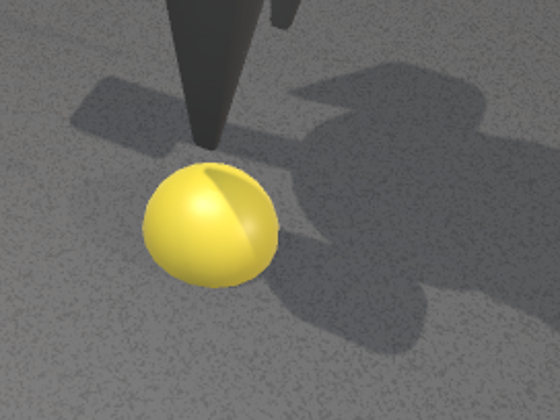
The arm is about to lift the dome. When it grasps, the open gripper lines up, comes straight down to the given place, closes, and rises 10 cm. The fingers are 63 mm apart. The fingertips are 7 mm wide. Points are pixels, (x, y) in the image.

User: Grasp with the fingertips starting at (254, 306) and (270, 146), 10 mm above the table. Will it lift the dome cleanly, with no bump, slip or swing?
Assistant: No
